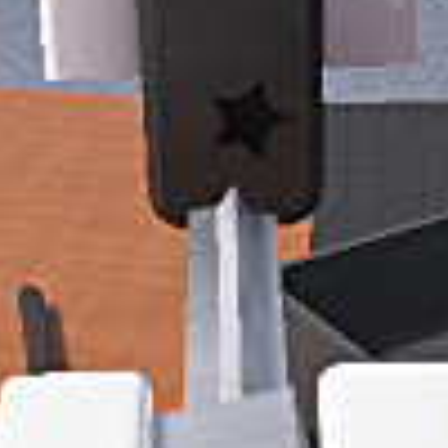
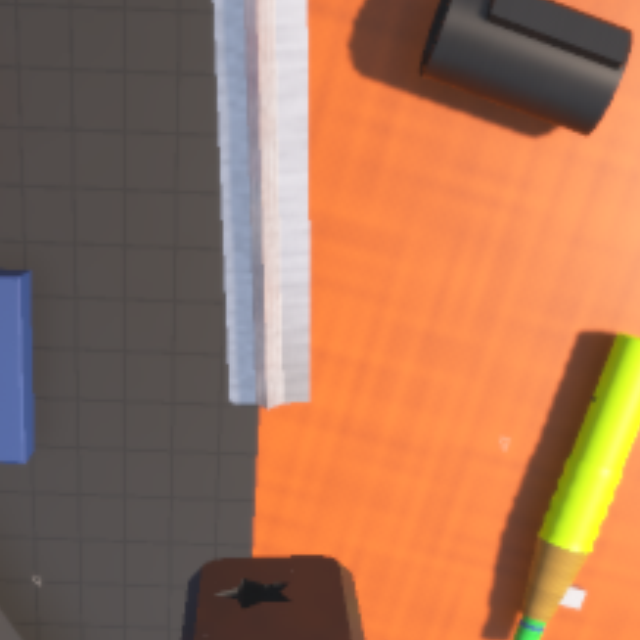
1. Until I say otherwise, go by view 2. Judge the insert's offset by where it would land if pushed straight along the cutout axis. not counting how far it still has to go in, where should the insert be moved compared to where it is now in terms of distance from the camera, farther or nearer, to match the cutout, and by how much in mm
nearer, 4.3 mm

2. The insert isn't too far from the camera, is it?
Yes, it is.

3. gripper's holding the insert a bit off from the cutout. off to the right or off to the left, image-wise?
to the right
